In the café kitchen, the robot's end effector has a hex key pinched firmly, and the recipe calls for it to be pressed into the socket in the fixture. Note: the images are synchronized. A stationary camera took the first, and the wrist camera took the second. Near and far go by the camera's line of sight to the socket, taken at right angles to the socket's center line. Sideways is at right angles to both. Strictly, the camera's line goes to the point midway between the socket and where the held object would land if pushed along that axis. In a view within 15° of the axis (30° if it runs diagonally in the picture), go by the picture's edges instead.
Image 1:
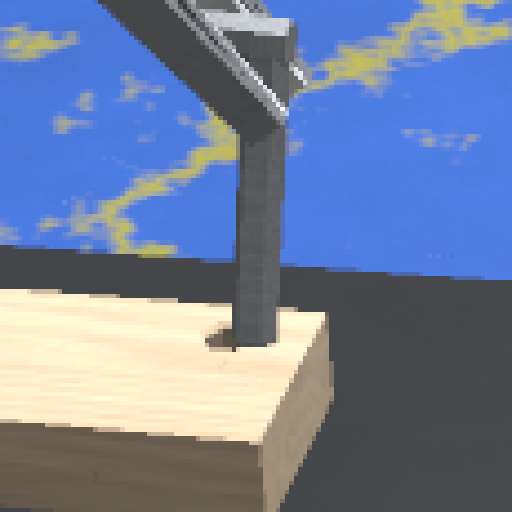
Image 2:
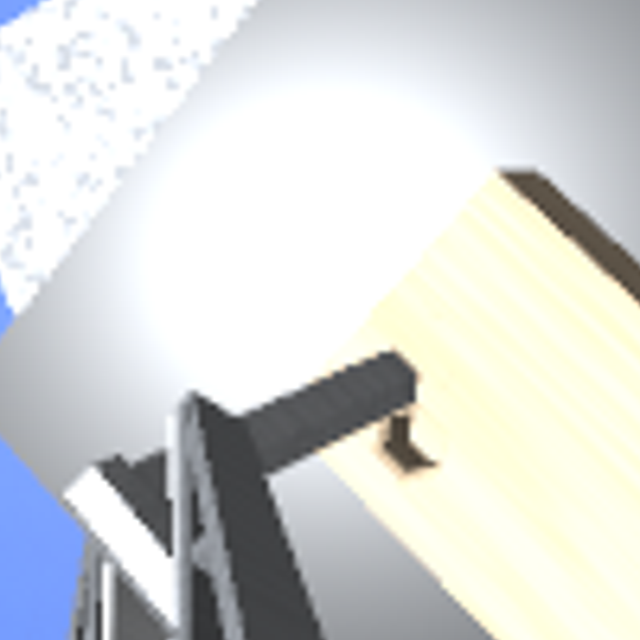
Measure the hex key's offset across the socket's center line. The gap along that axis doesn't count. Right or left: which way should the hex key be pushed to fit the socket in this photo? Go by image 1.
It should be pushed to the left.
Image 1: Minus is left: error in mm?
4.7 mm
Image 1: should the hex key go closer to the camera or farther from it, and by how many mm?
farther from the camera, 7.7 mm
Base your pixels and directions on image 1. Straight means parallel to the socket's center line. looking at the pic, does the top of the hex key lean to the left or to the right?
right
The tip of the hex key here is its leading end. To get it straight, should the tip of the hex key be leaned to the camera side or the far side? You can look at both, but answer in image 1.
Lean it 13° to the far side.
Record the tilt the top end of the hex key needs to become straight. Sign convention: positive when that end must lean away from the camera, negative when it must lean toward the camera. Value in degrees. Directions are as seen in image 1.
-13°
